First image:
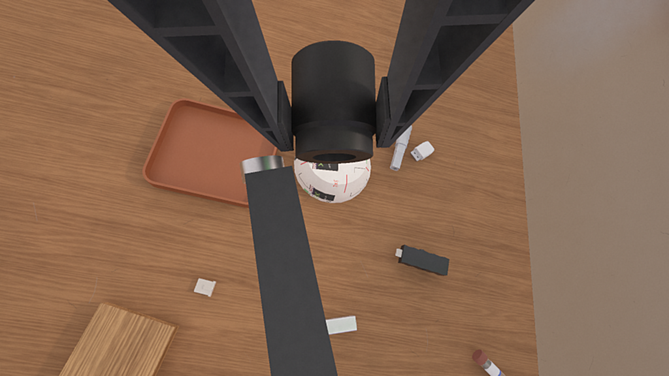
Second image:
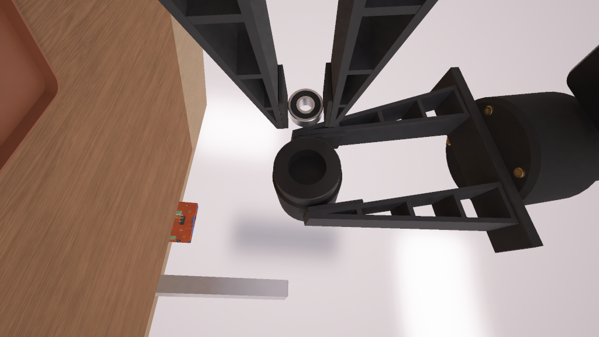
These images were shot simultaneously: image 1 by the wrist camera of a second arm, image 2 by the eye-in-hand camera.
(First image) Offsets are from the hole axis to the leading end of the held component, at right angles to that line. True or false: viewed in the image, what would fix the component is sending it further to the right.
True
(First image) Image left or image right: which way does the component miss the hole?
Image left
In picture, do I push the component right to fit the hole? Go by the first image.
Yes
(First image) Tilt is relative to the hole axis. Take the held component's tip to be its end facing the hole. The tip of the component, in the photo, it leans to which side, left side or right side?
left
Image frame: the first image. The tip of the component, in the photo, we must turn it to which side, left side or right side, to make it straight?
right
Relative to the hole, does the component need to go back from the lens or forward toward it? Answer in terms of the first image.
Back from the lens, 1.1 mm.
